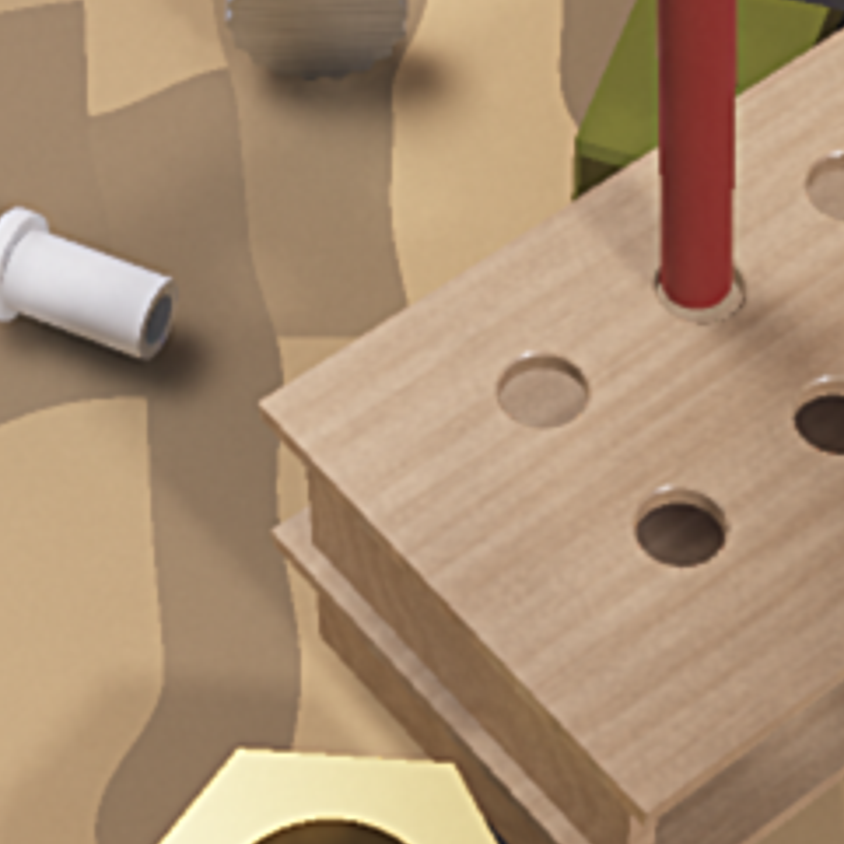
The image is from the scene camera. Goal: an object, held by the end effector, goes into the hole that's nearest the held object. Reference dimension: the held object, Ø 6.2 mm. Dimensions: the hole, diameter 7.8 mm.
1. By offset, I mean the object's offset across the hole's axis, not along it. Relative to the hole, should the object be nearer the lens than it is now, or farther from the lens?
Farther
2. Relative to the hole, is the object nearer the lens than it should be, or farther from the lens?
Nearer
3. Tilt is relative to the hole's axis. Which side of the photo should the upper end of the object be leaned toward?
The right.
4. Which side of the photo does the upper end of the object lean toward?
The left.
